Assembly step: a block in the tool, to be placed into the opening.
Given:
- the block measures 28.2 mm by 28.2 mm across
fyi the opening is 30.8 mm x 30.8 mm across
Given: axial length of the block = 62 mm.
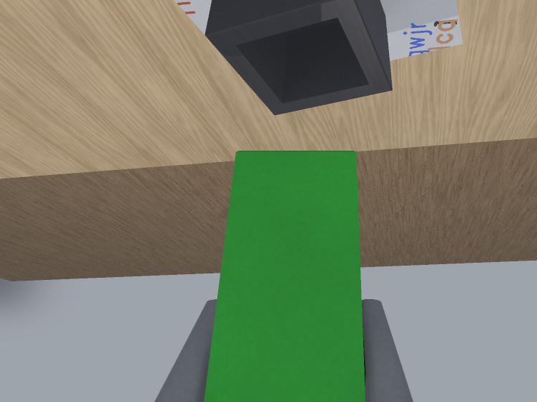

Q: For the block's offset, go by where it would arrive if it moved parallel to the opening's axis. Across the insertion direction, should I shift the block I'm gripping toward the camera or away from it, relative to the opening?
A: I should shift it toward the camera.
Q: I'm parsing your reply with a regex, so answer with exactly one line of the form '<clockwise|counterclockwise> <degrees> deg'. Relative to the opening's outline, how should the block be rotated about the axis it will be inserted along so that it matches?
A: counterclockwise 20.3 deg
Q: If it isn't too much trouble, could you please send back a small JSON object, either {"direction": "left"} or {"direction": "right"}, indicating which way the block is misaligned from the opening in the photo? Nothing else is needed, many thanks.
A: {"direction": "left"}
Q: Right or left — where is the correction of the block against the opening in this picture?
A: Right
